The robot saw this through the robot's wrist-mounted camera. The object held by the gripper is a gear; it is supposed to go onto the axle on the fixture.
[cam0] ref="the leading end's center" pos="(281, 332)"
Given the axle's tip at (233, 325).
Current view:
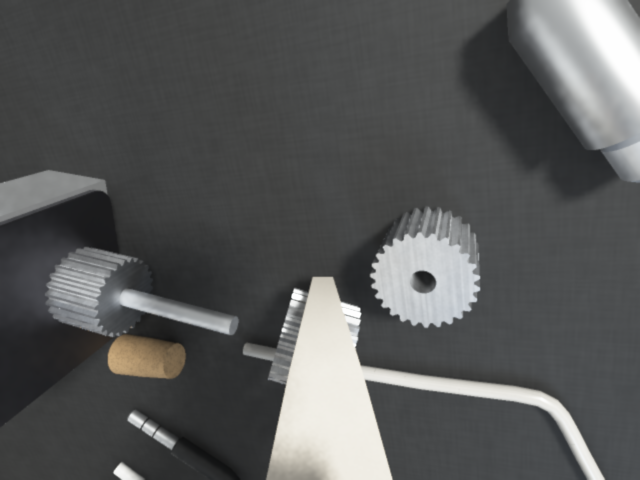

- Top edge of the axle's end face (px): (236, 316)
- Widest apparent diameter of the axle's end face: 19 px
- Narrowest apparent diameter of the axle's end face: 8 px
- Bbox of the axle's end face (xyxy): [229, 316, 238, 335]
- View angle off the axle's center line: 66°
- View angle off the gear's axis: 90°
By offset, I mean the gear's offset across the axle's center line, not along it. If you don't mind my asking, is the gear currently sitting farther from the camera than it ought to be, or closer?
closer
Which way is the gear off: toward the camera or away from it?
Toward the camera, 4 mm.
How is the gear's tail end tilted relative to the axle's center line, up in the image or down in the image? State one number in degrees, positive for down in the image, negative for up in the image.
1
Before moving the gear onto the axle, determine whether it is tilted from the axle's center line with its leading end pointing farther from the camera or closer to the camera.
Closer
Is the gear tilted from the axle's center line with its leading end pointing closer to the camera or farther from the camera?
Closer
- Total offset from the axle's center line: 4 mm
